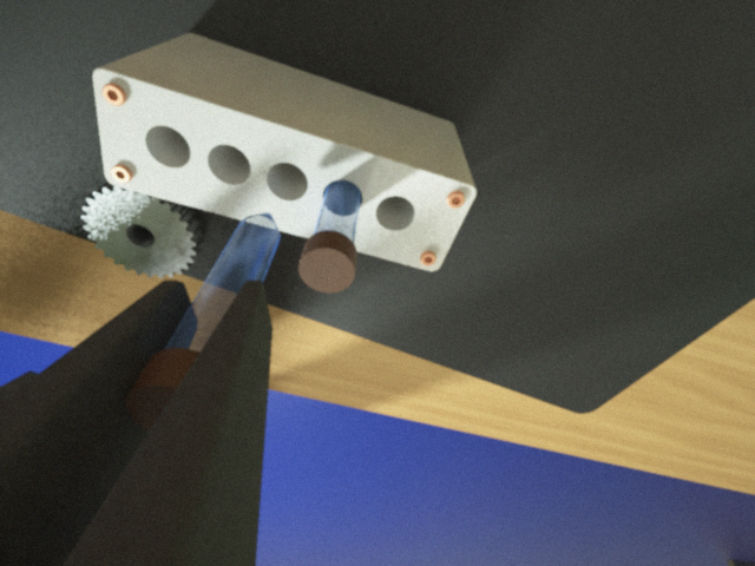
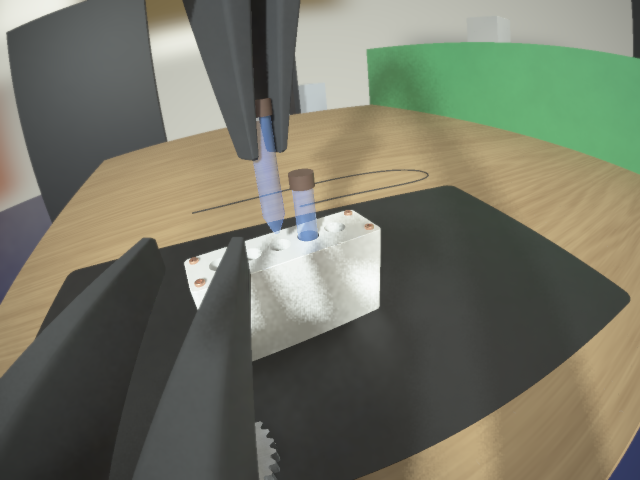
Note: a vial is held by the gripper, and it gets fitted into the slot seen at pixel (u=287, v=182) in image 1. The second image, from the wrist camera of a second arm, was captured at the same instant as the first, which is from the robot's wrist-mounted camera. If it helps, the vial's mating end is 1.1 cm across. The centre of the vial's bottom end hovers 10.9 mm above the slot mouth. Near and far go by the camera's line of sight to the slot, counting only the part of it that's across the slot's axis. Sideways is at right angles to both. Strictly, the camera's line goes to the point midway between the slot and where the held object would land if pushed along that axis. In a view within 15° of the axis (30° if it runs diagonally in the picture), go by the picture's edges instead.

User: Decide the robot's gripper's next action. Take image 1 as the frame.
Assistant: Tilt the vial's rear end 3° away from the viewer, pivoting on its tip. Shift the vial 0.8 mm to the right and 6.7 mm toward the viewer. Then push it straight in.

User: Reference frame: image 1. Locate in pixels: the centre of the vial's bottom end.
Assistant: (267, 216)

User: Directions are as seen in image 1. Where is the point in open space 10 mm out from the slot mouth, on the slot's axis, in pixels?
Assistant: (279, 197)

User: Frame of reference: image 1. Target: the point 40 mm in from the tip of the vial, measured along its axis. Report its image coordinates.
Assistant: (222, 306)

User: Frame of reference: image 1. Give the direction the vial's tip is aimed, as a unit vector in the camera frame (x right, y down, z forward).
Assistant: [0.00, -0.60, 0.80]

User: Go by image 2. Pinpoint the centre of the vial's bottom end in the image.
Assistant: (277, 232)

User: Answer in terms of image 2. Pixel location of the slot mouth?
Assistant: (279, 244)

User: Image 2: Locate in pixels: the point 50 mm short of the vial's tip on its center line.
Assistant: (260, 134)

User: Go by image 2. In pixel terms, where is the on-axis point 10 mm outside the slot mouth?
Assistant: (277, 228)

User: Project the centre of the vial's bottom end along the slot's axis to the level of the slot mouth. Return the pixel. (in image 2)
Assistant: (280, 251)

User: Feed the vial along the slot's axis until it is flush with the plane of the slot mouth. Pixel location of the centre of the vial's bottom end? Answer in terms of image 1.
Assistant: (276, 198)
